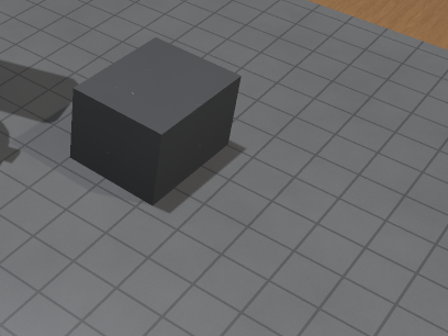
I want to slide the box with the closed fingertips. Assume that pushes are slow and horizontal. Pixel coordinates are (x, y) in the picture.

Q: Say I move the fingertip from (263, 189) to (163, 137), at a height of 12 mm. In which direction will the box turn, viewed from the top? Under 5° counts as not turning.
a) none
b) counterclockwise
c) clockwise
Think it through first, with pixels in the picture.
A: In the picture, it goes mostly left.
The center of mass is at (154, 117). Projected to the push's height, it's at (152, 131).
The push's line passes through the center of mass.
Pushing left, through the center of mass, slides it with almost no turn.
Answer: a
